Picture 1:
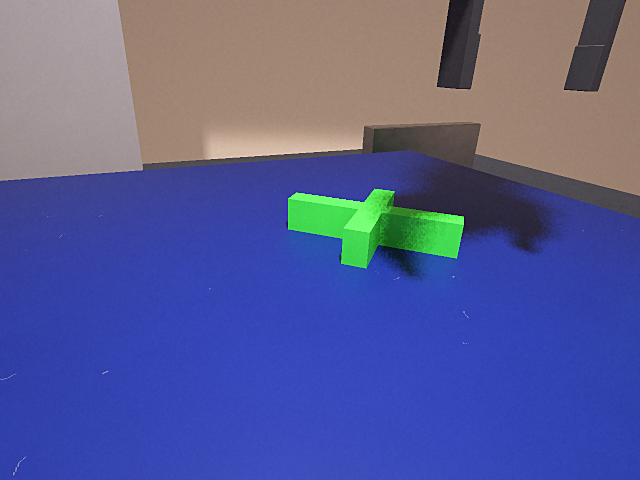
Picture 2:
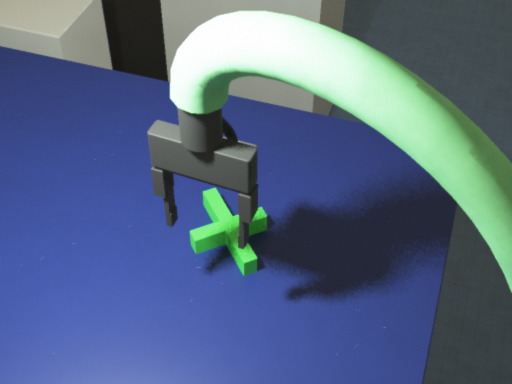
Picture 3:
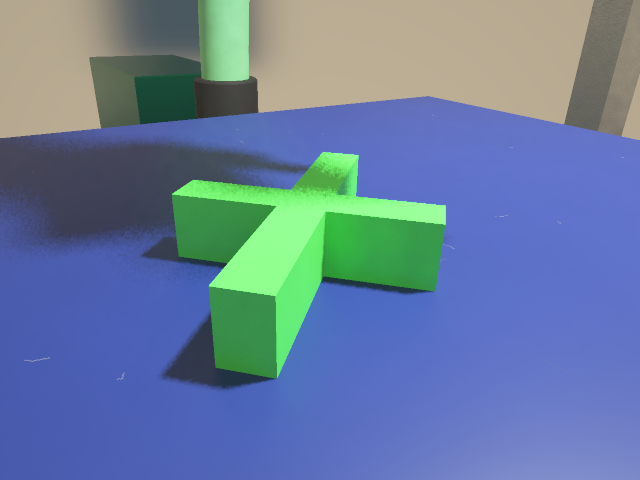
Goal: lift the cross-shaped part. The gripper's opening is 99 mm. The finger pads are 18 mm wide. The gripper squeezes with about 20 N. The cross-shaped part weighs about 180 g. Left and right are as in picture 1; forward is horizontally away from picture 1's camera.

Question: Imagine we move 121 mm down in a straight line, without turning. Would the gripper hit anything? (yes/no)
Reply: no
